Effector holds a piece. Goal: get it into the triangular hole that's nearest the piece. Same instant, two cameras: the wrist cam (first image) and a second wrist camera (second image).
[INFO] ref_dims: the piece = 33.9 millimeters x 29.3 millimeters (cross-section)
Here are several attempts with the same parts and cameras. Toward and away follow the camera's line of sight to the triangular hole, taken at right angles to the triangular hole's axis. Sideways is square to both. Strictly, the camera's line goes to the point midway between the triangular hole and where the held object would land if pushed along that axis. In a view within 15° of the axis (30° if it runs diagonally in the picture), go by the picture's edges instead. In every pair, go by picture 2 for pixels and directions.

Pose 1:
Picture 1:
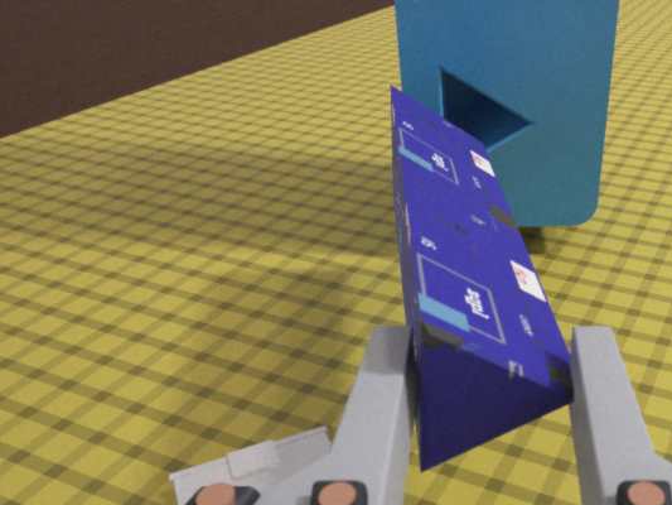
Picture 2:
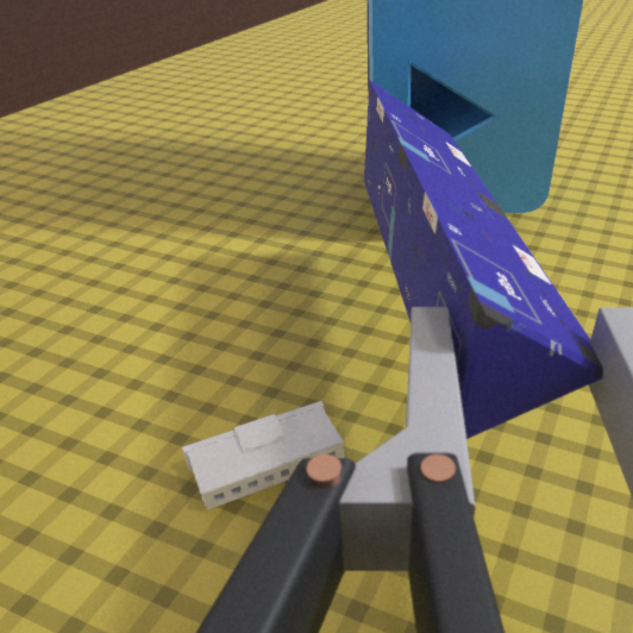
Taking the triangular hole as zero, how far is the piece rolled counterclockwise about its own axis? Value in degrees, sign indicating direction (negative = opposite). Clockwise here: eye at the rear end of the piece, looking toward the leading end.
-4
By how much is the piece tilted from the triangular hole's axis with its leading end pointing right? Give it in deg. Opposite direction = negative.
-6
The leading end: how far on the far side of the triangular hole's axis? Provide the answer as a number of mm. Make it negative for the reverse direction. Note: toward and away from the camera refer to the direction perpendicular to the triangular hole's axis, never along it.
-5
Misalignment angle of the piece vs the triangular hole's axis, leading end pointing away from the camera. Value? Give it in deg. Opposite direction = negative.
-2

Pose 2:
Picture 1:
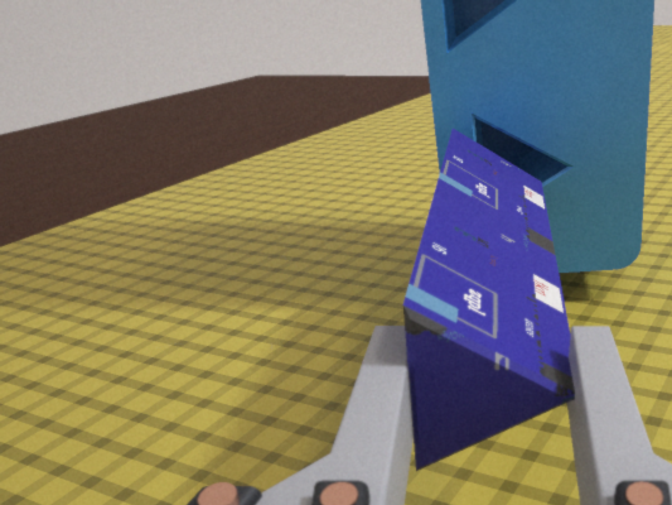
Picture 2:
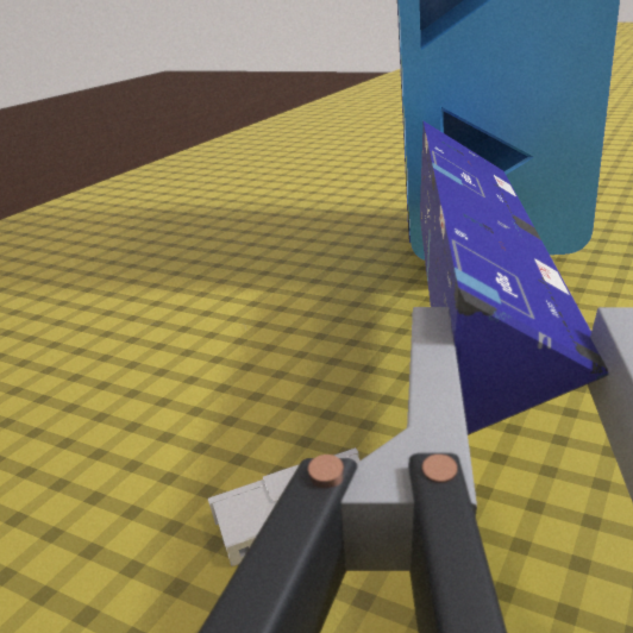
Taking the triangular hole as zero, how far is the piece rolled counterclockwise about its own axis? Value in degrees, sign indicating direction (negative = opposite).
-4
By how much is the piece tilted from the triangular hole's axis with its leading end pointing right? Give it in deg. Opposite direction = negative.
0
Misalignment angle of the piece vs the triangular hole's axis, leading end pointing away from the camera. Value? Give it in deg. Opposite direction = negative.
0

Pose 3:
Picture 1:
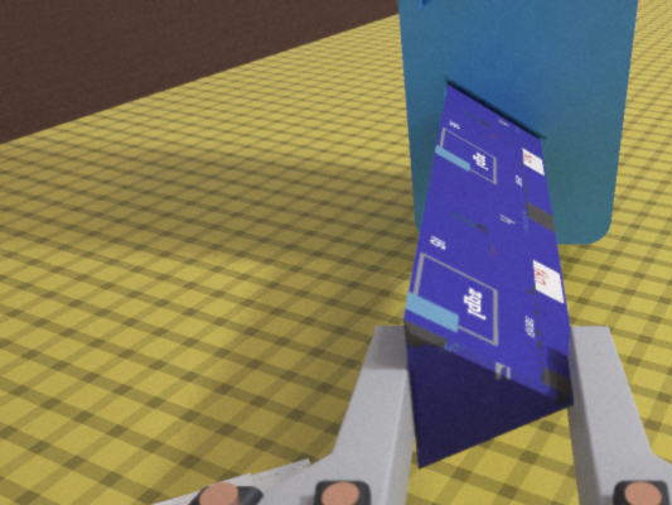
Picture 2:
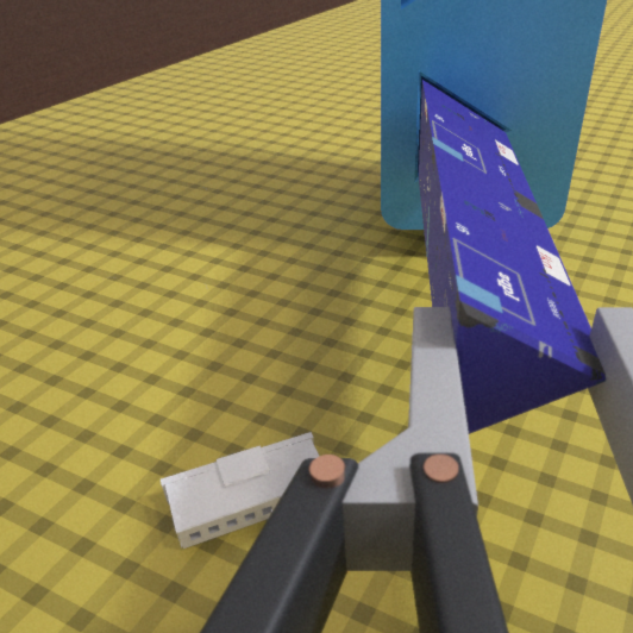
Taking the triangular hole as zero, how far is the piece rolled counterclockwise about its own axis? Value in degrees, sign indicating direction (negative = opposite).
0
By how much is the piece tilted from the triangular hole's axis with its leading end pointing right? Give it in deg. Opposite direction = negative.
0
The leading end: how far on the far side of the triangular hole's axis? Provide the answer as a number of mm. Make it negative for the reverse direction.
0
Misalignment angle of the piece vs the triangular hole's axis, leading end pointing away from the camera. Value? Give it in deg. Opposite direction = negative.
0

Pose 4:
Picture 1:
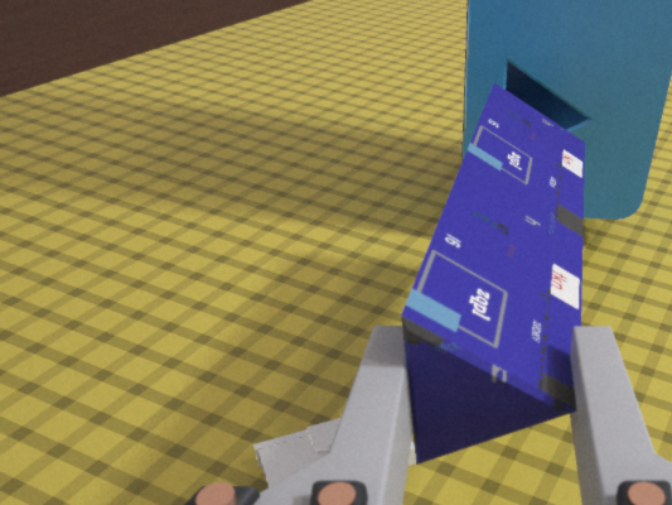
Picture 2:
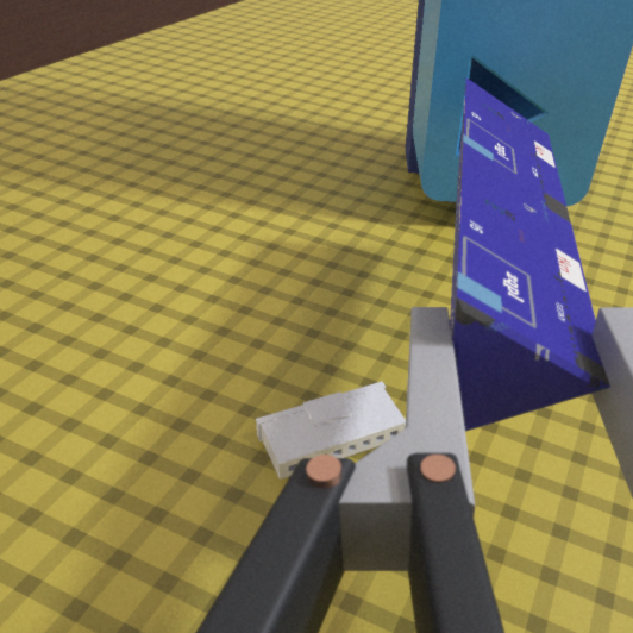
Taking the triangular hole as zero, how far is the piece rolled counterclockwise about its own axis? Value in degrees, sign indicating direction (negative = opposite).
+4
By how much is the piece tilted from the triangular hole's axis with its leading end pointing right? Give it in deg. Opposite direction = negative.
+6
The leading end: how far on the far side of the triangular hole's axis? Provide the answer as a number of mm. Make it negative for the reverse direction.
-4
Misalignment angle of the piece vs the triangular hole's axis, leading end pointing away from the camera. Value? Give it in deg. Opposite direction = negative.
+6

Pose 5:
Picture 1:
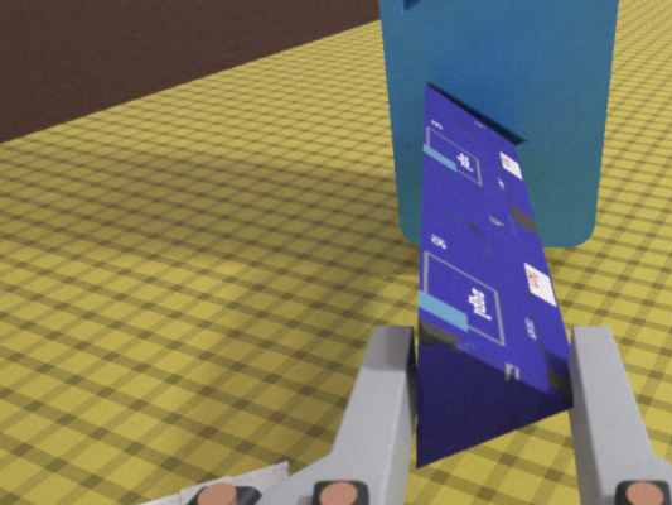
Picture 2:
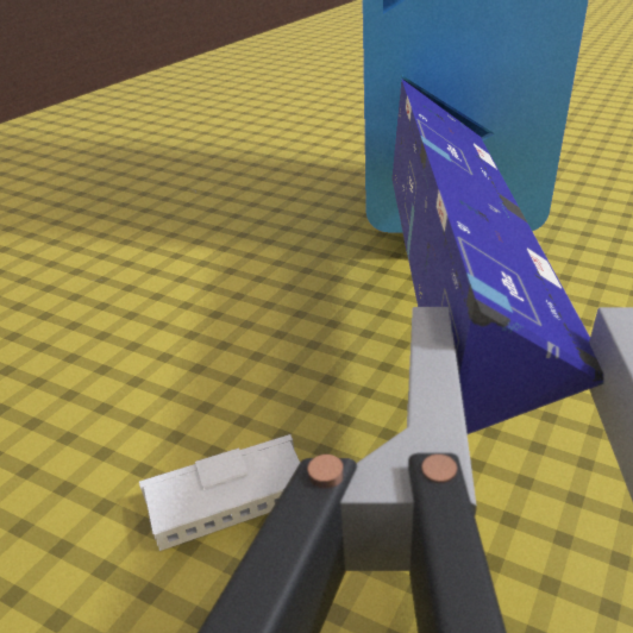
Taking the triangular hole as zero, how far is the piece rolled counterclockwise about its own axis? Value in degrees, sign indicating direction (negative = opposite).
-5
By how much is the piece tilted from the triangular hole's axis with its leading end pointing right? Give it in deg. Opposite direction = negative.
-4
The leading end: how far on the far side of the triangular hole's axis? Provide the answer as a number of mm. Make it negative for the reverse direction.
-2
